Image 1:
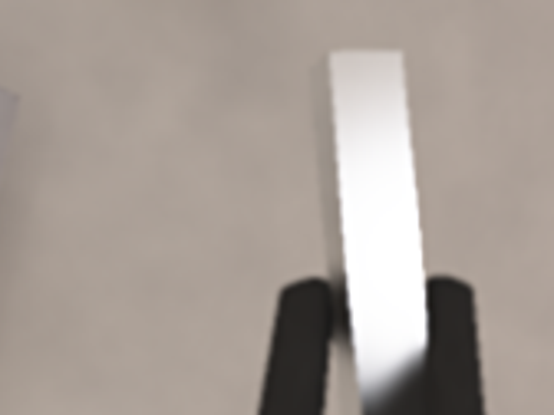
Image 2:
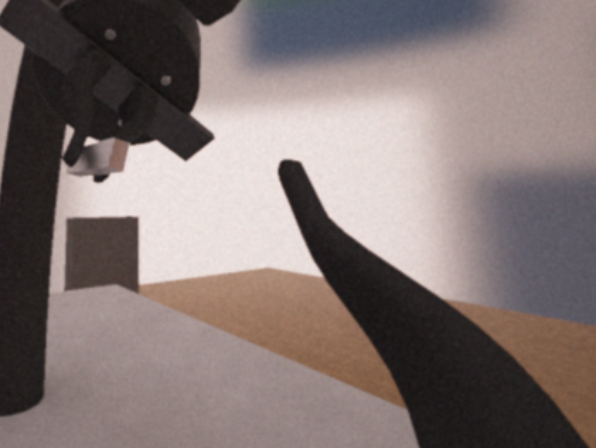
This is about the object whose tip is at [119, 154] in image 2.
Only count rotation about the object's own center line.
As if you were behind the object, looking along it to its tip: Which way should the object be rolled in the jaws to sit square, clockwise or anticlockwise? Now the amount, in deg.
anticlockwise, 17°

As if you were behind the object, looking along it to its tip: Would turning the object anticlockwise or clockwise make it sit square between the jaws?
anticlockwise

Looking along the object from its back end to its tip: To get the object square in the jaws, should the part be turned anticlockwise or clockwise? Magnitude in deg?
anticlockwise, 17°
